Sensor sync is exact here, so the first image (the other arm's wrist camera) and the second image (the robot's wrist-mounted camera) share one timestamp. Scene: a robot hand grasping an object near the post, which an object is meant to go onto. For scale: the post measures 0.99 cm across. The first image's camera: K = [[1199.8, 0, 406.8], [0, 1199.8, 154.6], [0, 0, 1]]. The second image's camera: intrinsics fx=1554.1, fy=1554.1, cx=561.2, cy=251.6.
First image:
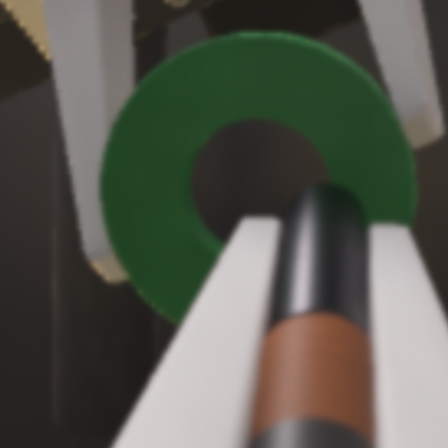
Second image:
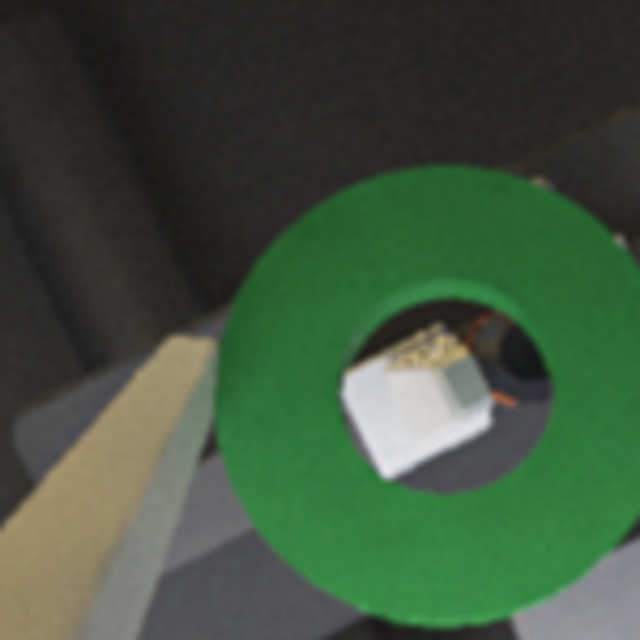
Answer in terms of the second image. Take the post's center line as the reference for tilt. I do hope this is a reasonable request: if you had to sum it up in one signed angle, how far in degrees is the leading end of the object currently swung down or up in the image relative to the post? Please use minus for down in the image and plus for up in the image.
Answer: -12°
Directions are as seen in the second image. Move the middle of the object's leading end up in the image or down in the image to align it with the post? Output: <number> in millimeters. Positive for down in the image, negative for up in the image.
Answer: -4
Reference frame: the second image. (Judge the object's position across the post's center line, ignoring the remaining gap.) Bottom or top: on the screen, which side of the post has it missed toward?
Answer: bottom
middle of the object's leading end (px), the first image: [257, 193]
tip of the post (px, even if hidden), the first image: [326, 215]
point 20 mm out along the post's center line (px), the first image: [329, 159]
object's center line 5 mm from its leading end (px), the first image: [262, 187]
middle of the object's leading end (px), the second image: [448, 398]
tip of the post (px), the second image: [530, 350]
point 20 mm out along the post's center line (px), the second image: [543, 347]
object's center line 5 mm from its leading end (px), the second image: [446, 387]
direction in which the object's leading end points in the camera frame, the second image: [-0.03, 0.28, 0.96]
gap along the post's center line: 5 mm
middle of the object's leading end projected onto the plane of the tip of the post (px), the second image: [448, 396]
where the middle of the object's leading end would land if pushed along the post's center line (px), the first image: [254, 208]
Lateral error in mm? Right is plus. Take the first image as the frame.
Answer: -9 mm
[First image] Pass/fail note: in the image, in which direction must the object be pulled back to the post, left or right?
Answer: Right
